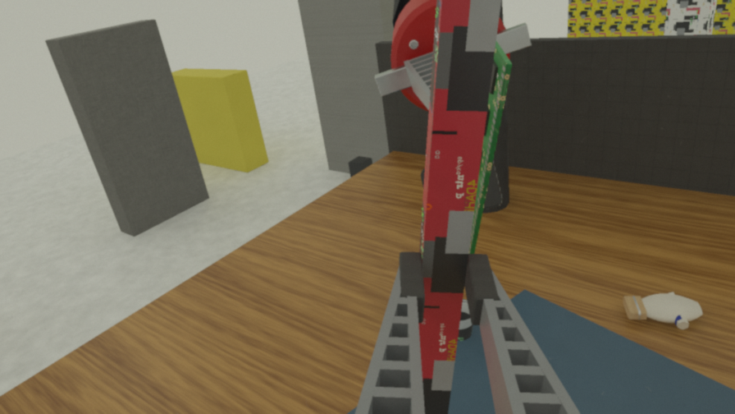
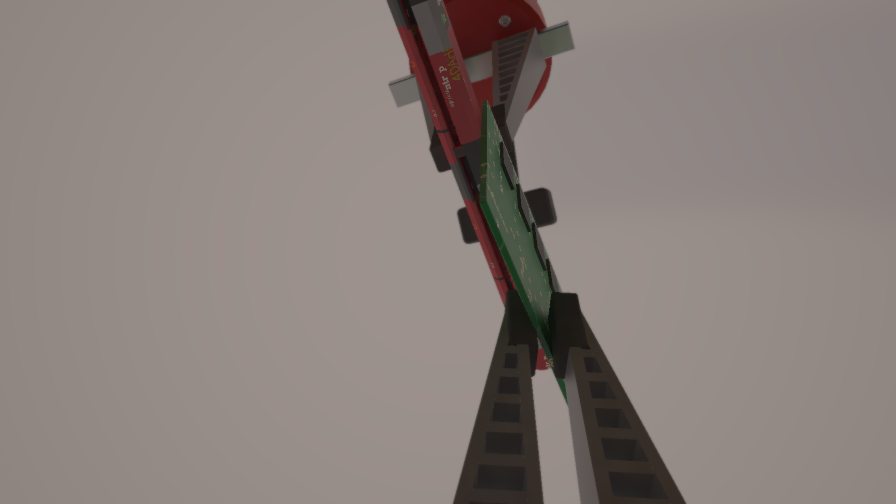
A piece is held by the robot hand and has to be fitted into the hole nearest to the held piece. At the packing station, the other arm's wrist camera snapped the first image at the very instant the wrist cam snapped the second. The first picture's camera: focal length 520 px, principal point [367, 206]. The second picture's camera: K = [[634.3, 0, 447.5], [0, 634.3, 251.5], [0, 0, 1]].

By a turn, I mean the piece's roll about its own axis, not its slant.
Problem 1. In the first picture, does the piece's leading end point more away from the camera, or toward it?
toward
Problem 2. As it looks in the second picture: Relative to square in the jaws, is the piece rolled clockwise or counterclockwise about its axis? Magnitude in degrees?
counterclockwise, 24°
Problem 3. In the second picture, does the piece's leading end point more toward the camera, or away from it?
away
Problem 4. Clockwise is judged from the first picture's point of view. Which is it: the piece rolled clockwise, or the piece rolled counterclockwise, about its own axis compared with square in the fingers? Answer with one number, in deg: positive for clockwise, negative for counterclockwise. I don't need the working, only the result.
24
